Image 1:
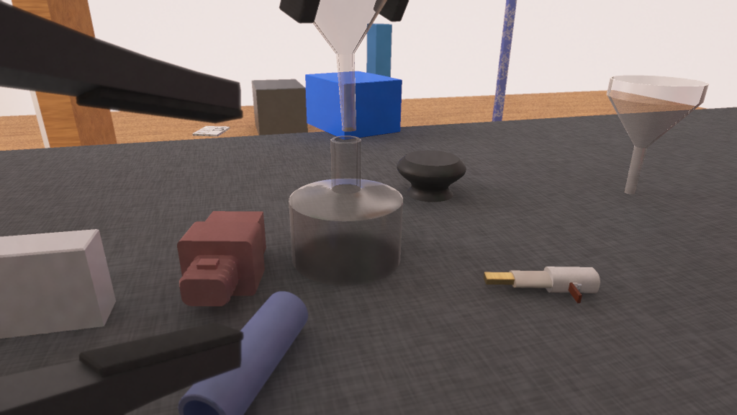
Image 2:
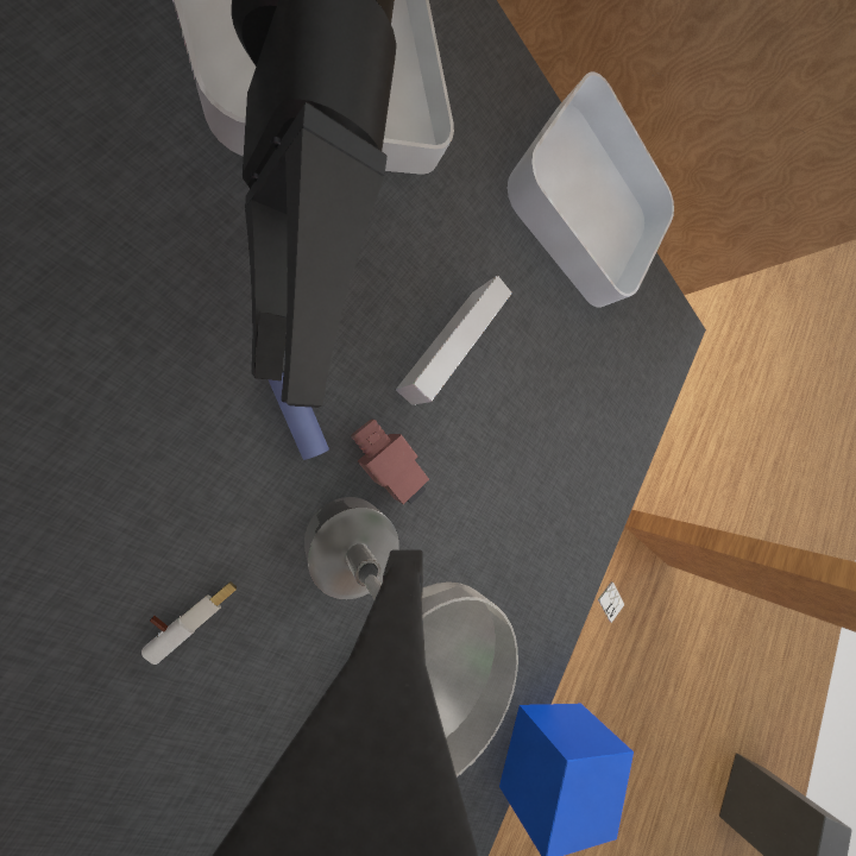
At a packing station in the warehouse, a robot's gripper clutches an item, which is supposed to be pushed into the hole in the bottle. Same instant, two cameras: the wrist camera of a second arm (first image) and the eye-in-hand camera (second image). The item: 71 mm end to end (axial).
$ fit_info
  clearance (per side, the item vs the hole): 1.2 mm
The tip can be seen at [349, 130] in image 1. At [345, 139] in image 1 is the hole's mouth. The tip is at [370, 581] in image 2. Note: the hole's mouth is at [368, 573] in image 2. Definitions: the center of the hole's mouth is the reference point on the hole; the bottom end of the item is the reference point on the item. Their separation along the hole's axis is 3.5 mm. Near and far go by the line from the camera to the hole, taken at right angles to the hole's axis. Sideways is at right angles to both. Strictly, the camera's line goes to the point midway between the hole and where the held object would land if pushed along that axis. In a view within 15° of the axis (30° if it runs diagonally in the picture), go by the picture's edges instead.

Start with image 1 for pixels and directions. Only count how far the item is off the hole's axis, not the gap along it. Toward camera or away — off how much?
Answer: 1.8 mm away from the camera.
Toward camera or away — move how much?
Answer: 1.8 mm toward the camera.
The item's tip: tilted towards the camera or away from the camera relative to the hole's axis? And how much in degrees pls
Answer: towards, 2 degrees
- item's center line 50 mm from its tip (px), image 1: [342, 2]
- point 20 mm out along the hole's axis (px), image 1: [345, 91]
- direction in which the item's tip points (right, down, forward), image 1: [0.04, 0.93, 0.35]
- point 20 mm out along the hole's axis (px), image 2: [380, 592]
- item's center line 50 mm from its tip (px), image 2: [417, 644]
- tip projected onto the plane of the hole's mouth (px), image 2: [368, 577]
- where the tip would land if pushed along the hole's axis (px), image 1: [349, 138]
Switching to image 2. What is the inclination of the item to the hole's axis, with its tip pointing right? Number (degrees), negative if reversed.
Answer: -3
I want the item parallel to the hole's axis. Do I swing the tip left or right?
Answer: right
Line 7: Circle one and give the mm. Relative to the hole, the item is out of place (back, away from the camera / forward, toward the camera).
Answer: Back, away from the camera, 2.1 mm
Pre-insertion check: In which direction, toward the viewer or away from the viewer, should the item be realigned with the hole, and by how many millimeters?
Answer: Toward the viewer, 2.1 mm
